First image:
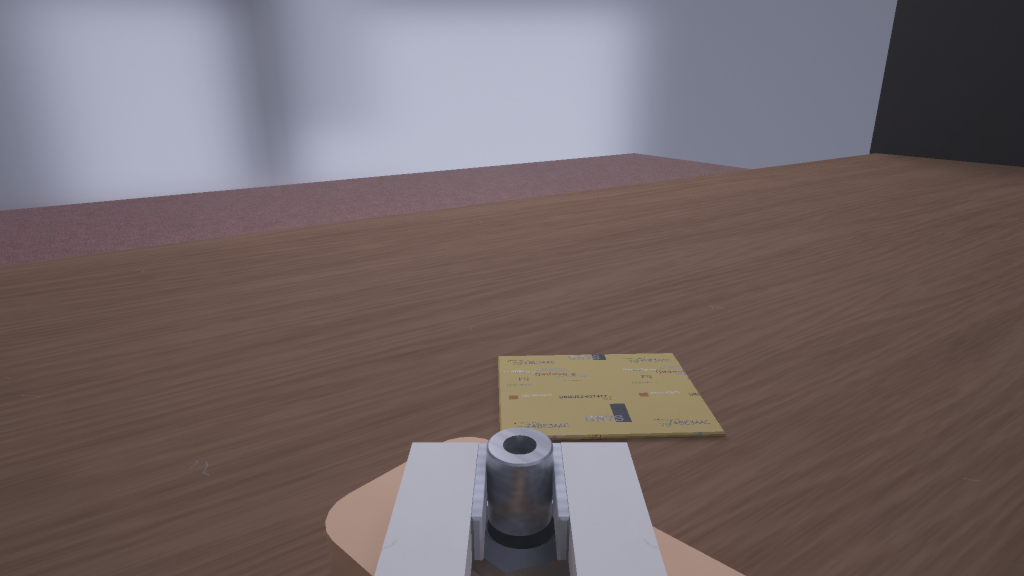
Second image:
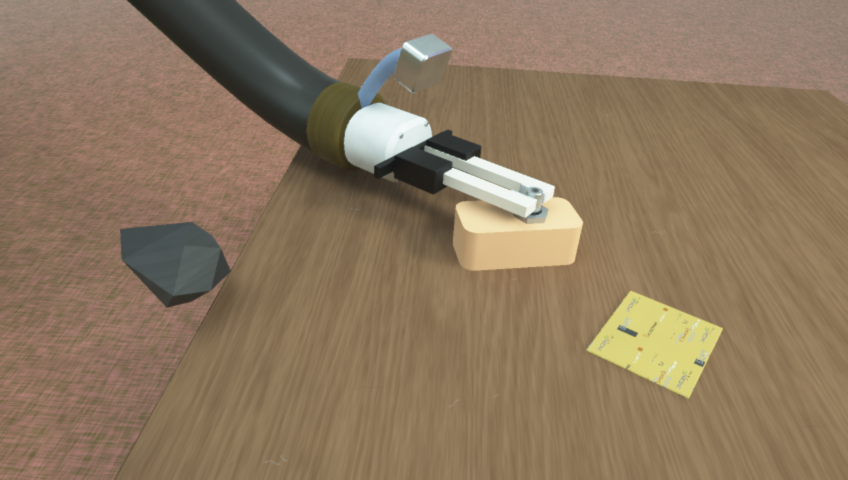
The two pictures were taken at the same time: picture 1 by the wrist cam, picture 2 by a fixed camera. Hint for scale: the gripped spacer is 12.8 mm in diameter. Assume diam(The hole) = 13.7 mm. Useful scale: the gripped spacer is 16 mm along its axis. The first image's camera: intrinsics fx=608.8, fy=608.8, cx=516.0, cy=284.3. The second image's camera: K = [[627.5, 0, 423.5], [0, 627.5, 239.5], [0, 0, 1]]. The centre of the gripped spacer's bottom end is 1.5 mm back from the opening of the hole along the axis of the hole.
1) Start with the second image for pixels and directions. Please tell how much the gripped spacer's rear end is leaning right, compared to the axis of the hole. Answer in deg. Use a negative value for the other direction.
0

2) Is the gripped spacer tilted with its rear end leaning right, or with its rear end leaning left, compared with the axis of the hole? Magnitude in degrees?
0°

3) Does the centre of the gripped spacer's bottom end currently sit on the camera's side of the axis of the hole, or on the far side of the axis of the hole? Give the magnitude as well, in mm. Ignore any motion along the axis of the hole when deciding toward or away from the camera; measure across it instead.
far side, 0.2 mm

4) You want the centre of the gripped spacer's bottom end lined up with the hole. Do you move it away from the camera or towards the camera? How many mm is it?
towards, 0.2 mm
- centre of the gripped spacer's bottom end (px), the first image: (519, 513)
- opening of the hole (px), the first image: (521, 519)
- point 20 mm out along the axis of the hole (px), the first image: (521, 432)
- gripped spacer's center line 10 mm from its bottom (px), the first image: (519, 470)
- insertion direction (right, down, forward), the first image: [0.00, 0.95, 0.32]
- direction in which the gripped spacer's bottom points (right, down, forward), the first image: [0.00, 0.95, 0.33]
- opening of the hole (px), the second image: (531, 209)
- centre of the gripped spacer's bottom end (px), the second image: (532, 208)
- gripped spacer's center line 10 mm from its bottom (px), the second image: (533, 196)
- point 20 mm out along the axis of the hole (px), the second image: (535, 187)
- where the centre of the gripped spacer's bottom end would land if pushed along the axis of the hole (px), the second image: (531, 209)
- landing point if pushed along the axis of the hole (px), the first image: (519, 519)

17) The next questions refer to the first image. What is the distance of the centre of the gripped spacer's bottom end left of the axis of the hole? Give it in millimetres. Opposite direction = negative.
0.3
